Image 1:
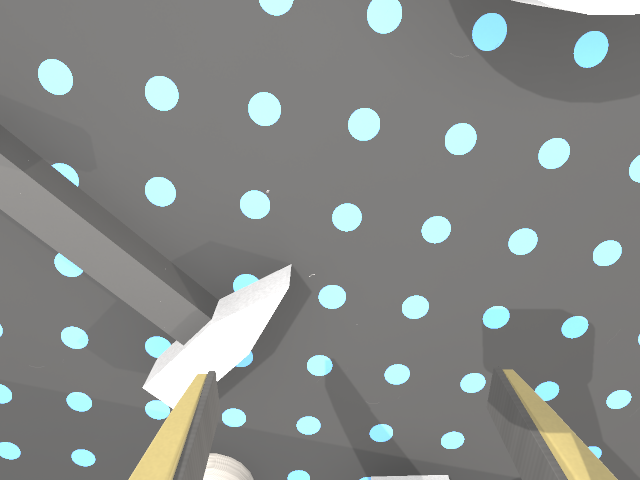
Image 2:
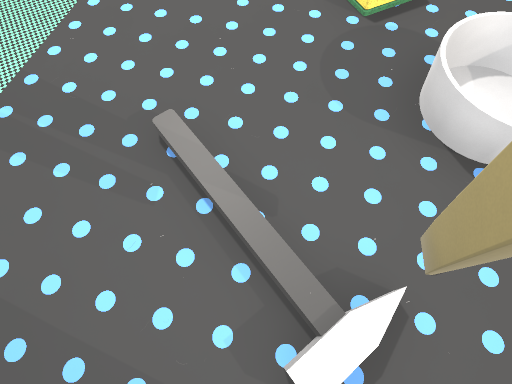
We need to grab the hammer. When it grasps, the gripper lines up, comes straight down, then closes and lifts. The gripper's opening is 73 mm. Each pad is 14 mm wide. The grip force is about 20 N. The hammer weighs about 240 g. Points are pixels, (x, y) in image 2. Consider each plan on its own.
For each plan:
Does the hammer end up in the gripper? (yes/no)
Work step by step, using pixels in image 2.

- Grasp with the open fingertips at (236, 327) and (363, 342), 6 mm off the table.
Way in: a finger hits the hammer at (373, 350).
Answer: no

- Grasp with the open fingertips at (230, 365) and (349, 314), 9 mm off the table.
Way in: a finger hits the hammer at (354, 309).
Answer: no
